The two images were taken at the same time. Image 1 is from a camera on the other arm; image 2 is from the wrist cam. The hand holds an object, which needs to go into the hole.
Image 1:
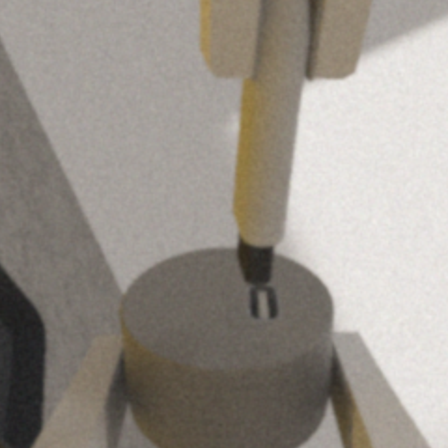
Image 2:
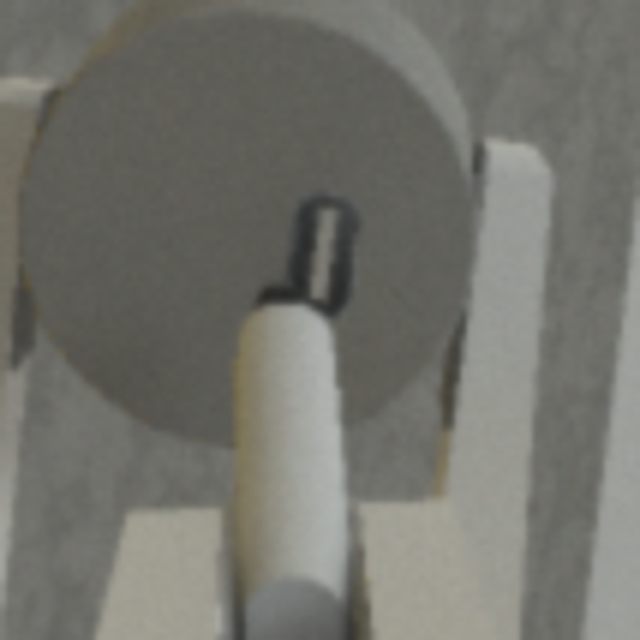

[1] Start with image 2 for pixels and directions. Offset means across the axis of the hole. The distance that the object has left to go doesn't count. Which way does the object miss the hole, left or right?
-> left
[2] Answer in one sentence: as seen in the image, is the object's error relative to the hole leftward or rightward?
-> Its error is leftward.
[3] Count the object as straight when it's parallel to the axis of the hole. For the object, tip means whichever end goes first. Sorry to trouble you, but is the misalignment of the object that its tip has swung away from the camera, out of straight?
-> No
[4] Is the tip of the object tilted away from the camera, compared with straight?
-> No
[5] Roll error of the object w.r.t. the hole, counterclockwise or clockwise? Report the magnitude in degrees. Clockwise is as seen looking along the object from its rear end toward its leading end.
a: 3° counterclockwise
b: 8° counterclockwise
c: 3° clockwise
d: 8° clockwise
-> b
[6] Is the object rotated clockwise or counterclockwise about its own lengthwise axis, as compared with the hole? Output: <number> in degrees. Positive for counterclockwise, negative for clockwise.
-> 8
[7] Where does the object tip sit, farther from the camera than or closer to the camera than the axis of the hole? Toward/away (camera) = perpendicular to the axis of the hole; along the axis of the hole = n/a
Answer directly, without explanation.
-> farther
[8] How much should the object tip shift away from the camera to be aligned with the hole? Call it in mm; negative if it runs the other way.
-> -4.6
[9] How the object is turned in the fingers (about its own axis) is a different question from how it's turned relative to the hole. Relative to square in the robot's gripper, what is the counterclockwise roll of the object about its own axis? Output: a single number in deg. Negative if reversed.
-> 0
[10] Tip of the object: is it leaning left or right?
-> Left.
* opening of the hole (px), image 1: (263, 301)
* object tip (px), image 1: (253, 268)
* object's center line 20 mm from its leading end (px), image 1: (262, 171)
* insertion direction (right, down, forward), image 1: [0.02, 0.91, 0.42]
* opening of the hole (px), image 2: (322, 257)
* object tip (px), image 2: (285, 341)
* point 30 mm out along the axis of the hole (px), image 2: (306, 379)
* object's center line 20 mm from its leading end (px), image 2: (288, 444)
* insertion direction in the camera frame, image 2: [0.04, -0.24, 0.97]
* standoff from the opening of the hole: 10.8 mm
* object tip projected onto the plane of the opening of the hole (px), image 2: (292, 299)
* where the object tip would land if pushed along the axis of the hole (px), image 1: (252, 315)
